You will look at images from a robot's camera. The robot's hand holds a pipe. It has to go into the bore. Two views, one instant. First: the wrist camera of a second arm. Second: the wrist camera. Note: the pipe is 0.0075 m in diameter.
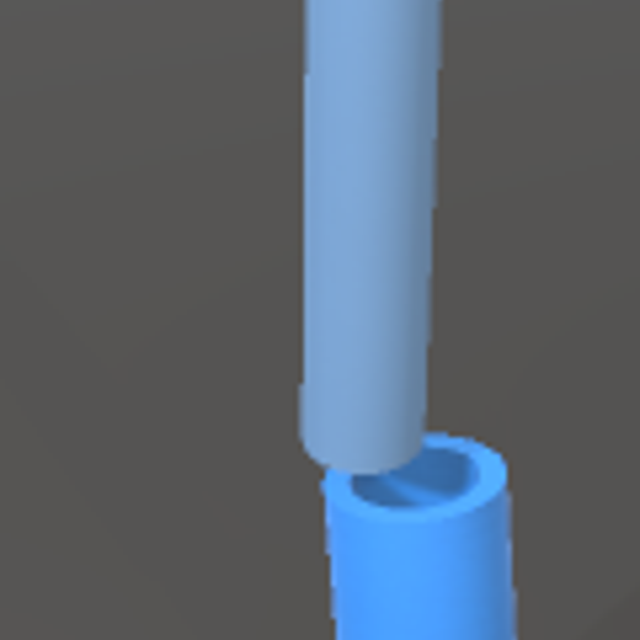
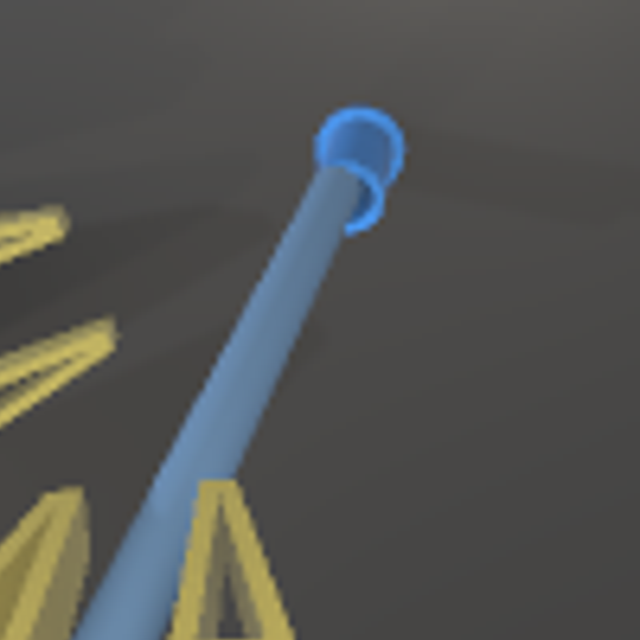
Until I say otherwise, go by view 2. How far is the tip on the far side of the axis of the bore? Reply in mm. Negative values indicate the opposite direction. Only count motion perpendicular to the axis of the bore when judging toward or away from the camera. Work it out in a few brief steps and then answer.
View 2: tip at (337, 187), bore at (347, 198)
View 1: tip at (363, 436), bore at (415, 477)
Let g be the gap along the axis, d the offset away from view 2's camera, and s the offset to the right in view 2
s ≈ -2.0 mm
In view 2 it looks -1.1 mm out along the axis: 0.32 g + 0.95 d + 0.01 s = -1.1
In view 1 it looks 2.8 mm out along the axis: 0.88 g - 0.33 d + 0.35 s = 2.8
Solving: g = 3.2 mm, d = -2.2 mm
Answer: -2.2
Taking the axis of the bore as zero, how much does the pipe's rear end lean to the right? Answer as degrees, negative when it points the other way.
-5
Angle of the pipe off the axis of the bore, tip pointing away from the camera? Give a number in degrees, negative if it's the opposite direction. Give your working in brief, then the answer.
If it were straight, the pipe would be seen about 19° from end-on
It's seen about 30° from end-on
Its rear end leans 30 - 19 = 11° further from the camera, so its tip points nearer to the camera
Answer: -11
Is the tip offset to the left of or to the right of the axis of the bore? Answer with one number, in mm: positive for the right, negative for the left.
-2.0
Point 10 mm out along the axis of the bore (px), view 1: (405, 333)
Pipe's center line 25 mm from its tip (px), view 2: (296, 270)
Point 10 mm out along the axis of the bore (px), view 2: (341, 219)
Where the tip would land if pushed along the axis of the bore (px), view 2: (339, 181)
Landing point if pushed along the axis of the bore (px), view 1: (366, 480)
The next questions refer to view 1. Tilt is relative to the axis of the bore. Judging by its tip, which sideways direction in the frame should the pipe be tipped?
Right
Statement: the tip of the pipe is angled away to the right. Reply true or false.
false
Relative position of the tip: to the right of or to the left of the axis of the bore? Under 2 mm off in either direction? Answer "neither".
Left
